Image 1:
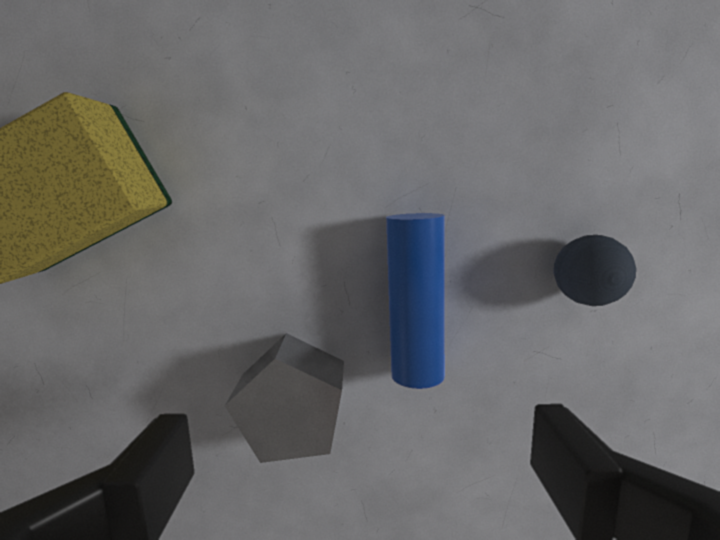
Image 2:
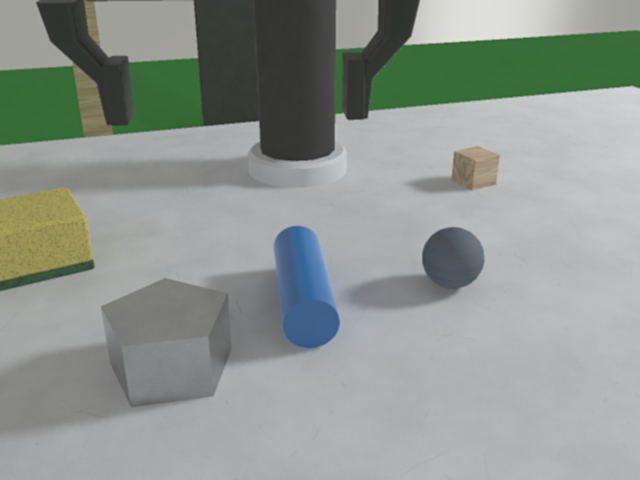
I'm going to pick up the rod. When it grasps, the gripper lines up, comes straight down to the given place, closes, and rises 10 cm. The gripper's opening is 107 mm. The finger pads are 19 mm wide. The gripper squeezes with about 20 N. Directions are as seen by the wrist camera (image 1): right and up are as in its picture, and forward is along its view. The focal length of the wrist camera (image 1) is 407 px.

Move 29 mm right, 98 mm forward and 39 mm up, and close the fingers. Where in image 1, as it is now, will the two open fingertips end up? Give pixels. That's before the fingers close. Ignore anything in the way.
[316, 299] and [509, 294]

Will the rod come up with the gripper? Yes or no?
Yes

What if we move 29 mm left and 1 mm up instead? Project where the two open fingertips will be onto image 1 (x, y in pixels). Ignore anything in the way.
[100, 442] and [441, 433]

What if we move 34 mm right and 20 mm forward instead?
[308, 420] and [602, 413]

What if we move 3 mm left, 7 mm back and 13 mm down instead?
[172, 499] and [532, 489]
